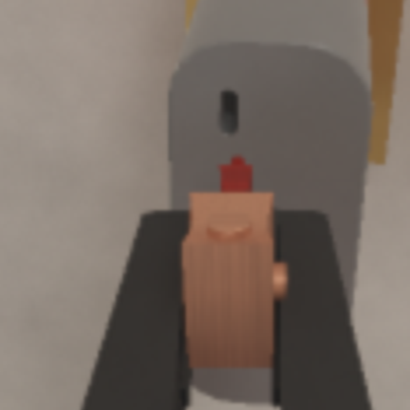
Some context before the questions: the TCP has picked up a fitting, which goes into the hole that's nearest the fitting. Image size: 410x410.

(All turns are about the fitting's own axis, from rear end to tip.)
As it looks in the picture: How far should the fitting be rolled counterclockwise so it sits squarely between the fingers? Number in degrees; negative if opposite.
0
